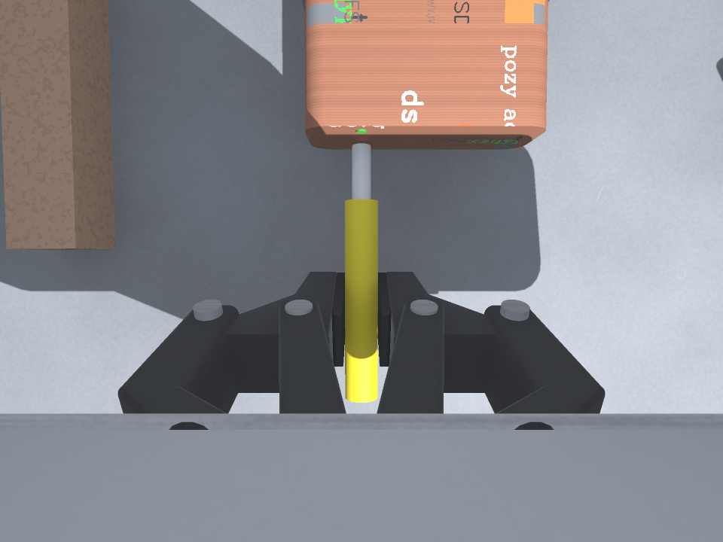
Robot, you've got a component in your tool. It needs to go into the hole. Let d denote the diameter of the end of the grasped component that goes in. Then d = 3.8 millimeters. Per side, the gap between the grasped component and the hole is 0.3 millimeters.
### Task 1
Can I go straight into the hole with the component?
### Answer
Yes. It's lined up and straight, so guide it straight in.
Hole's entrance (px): [361, 137]
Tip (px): [361, 145]
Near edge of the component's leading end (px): [361, 143]
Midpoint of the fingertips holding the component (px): [361, 296]
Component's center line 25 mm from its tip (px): [361, 267]
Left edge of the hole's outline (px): [350, 137]
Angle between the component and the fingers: 68°
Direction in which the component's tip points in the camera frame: [0.00, -1.00, -0.04]
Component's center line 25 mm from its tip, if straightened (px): [361, 267]
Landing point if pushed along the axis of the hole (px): [361, 137]
